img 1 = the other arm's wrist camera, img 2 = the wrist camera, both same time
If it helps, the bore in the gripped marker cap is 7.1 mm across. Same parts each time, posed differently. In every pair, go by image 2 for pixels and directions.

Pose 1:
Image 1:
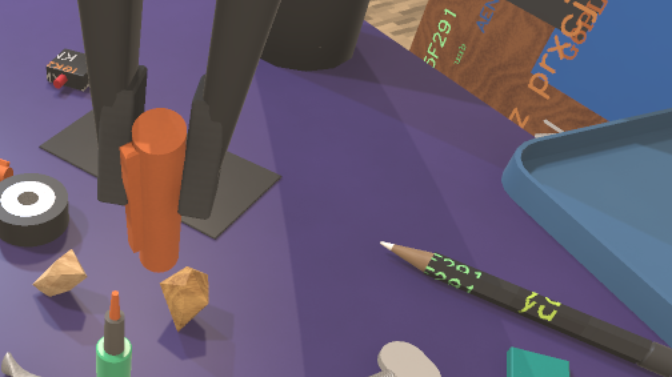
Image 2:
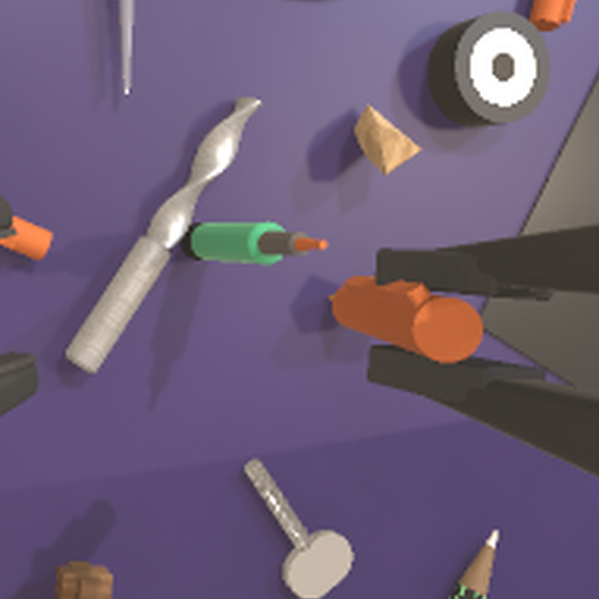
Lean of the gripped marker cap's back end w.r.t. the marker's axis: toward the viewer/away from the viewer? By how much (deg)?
toward, 20°

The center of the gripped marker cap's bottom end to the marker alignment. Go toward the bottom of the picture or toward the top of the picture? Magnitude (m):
up, 0.0126 m

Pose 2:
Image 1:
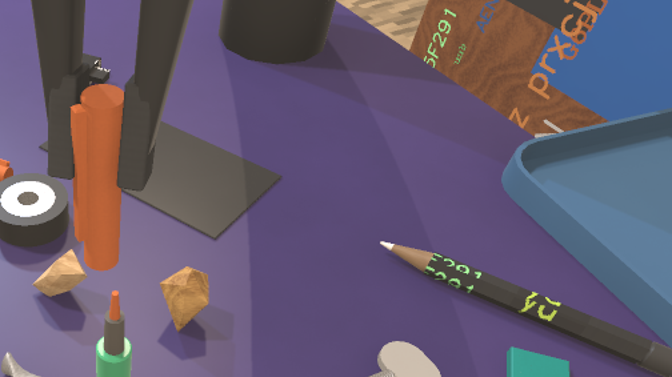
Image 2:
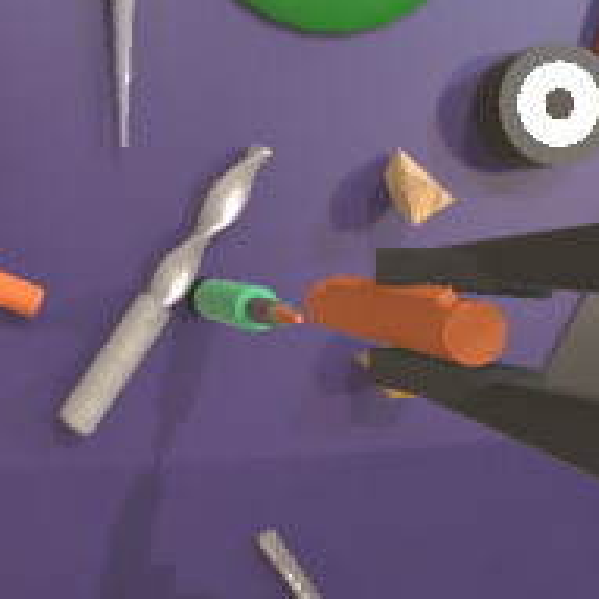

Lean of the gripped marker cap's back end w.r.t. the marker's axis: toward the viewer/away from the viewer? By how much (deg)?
0°

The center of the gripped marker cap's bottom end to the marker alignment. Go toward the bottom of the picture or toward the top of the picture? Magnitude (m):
down, 0.0042 m

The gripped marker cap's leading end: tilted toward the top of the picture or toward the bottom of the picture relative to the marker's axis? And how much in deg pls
up, 1°

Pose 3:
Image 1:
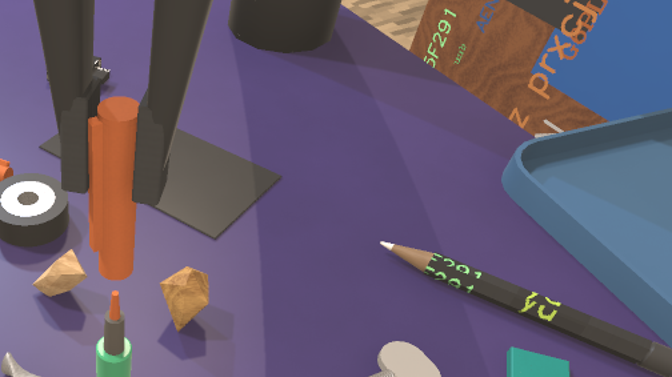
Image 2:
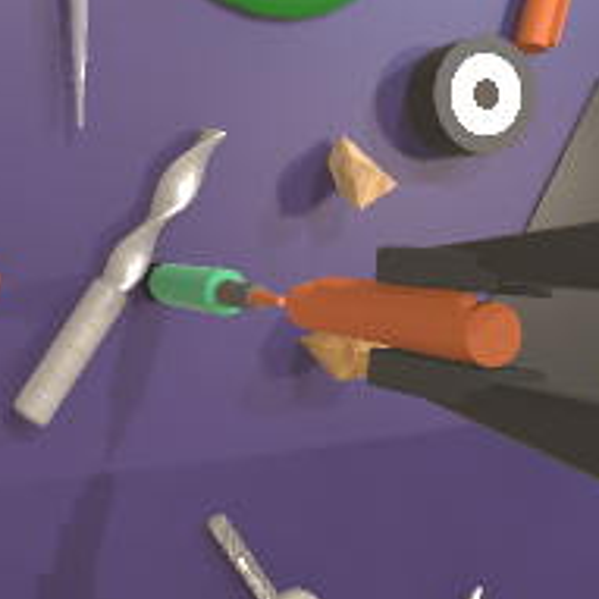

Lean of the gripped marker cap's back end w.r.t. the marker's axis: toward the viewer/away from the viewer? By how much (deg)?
0°

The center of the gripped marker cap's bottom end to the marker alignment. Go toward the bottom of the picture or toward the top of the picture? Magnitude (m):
0.0000 m

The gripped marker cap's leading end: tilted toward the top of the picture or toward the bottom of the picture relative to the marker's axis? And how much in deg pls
0°

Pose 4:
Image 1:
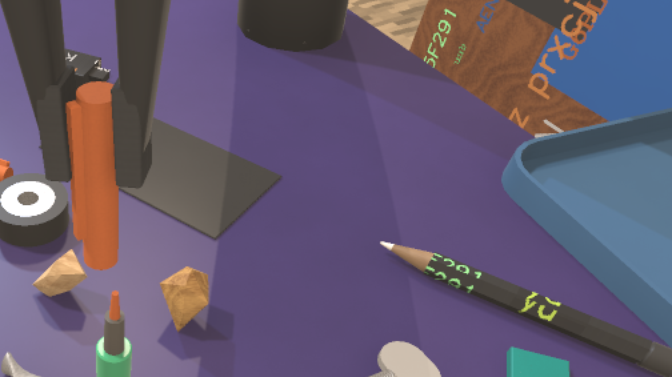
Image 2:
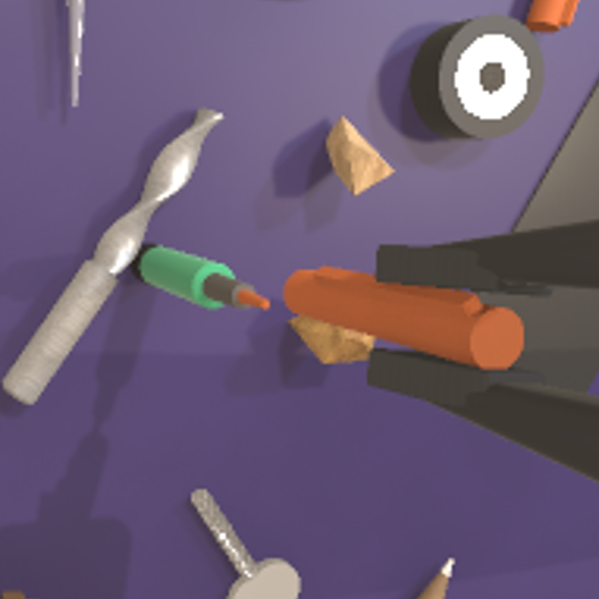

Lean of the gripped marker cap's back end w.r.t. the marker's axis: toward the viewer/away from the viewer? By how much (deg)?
away, 2°

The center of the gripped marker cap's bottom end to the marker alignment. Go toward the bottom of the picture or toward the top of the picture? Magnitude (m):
down, 0.0049 m

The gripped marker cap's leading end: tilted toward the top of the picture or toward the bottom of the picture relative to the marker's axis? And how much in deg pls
down, 2°
